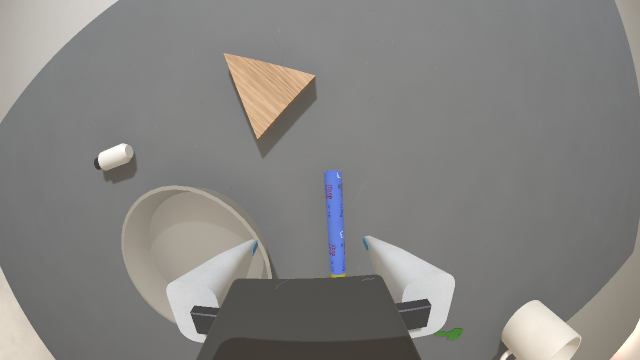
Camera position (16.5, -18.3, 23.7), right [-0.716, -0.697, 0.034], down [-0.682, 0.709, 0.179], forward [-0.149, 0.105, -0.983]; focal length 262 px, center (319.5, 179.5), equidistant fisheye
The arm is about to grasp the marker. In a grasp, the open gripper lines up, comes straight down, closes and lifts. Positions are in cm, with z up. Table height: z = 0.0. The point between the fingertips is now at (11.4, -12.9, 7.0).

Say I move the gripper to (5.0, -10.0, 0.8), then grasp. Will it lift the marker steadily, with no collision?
Yes

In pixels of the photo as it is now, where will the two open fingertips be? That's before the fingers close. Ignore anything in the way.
(300, 276) and (372, 272)

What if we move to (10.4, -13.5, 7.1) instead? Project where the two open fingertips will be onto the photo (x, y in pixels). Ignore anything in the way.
(273, 247) and (379, 242)

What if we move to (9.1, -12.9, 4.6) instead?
(285, 249) and (376, 245)
